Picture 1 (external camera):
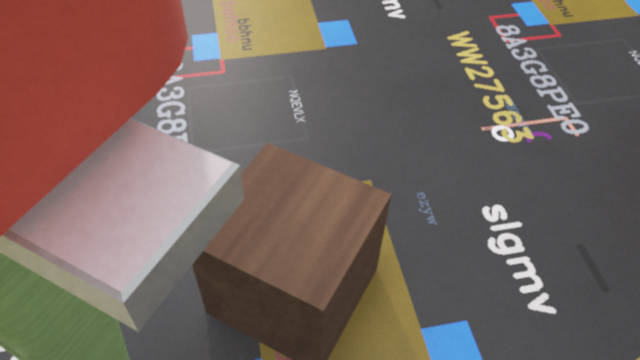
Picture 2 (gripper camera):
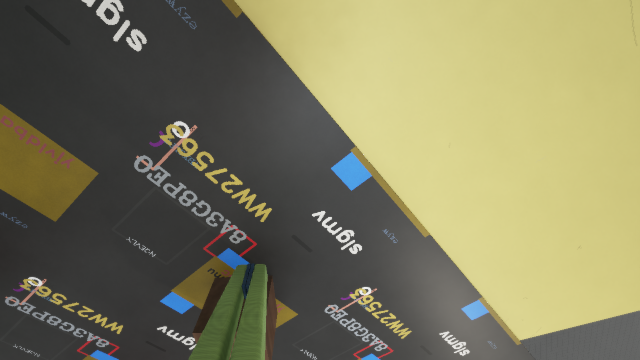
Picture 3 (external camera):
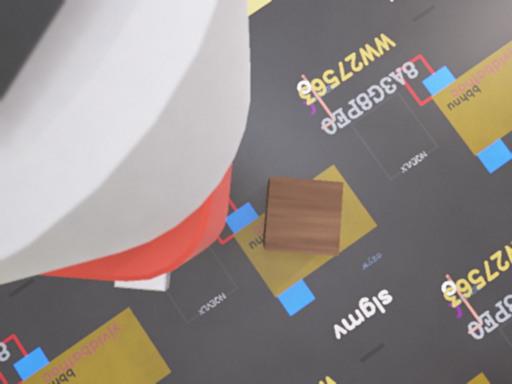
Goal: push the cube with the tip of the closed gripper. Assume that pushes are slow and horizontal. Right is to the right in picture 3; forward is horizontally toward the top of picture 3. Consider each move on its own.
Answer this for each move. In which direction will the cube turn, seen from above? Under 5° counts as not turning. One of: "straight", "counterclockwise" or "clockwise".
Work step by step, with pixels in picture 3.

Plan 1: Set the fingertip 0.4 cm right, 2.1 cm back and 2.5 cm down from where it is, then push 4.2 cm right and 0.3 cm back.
Center of mass: (299, 215)
Path: (215, 211) to (276, 216)
Looking along the push, its line passes 0.2 cm right of the center of mass.
That leaves almost no lever to turn it.
Answer: straight

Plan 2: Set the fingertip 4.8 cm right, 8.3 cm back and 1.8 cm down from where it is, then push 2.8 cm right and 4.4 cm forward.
Center of mass: (299, 215)
Path: (278, 305) to (320, 237)
Looking along the push, its line passes 2.1 cm right of the center of mass.
Pushing on the right turns it counterclockwise.
Answer: counterclockwise

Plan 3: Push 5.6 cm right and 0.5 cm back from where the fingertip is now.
Center of mass: (299, 215)
Path: (203, 177) to (293, 185)
Looking along the push, its line passes 1.9 cm left of the center of mass.
Pushing on the left turns it clockwise.
Answer: clockwise

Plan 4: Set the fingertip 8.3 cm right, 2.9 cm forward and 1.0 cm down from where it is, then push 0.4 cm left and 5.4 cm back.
Center of mass: (299, 215)
Path: (333, 135) to (327, 217)
Looking along the push, its line passes 1.8 cm left of the center of mass.
Pushing on the left turns it clockwise.
Answer: clockwise

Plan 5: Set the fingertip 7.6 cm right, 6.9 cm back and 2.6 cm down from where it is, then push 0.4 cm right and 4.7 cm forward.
Center of mass: (299, 215)
Path: (318, 282) to (323, 214)
Looking along the push, its line passes 1.8 cm right of the center of mass.
Pushing on the right turns it counterclockwise.
Answer: counterclockwise

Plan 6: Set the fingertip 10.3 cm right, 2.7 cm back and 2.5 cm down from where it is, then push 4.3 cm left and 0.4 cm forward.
Center of mass: (299, 215)
Path: (357, 220) to (295, 215)
The line of the push goes through the center of mass.
That leaves almost no lever to turn it.
Answer: straight

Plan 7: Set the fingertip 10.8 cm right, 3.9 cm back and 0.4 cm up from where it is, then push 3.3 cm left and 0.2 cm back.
Center of mass: (299, 215)
Path: (381, 241) to (326, 244)
Looking along the push, its line passes 1.8 cm left of the center of mass.
Pushing on the left turns it clockwise.
Answer: clockwise
